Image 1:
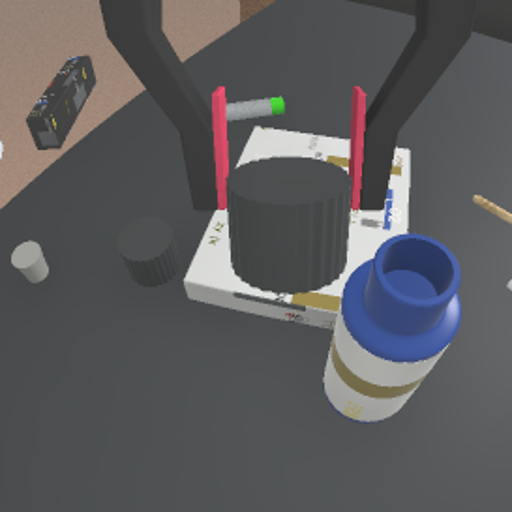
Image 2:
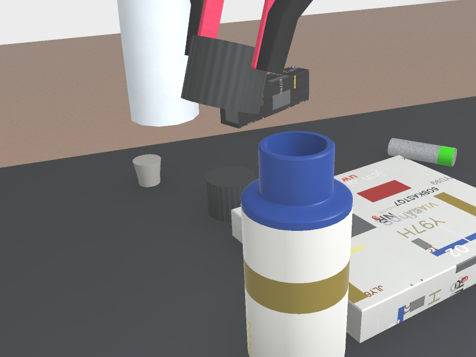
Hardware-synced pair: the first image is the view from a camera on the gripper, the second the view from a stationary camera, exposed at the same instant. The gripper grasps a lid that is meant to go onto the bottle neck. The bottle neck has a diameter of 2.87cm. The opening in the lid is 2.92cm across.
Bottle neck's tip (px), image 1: (418, 267)
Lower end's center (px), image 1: (288, 259)
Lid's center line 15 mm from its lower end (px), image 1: (288, 212)
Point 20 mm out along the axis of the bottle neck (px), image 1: (434, 225)
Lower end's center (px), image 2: (219, 105)
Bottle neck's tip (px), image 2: (296, 143)
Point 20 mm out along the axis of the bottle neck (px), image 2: (296, 92)
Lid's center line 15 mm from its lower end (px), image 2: (227, 69)
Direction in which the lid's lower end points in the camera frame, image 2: [-0.20, 0.96, 0.19]
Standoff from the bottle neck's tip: 0.7 cm
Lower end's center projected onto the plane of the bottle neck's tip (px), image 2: (220, 121)
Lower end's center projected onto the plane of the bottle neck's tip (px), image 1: (288, 273)

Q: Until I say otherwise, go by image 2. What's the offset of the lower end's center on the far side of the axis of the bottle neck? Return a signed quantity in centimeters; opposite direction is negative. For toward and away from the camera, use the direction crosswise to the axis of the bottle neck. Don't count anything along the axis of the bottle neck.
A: 2.8

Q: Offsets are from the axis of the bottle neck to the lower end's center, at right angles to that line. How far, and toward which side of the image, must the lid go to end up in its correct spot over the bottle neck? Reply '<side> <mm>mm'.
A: right 30mm

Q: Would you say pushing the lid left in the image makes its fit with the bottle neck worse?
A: Yes

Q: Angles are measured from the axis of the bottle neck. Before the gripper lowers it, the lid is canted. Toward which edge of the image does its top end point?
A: Right

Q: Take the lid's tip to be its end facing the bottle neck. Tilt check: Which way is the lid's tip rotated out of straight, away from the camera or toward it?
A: The tip is rotated 15.1° toward the camera.
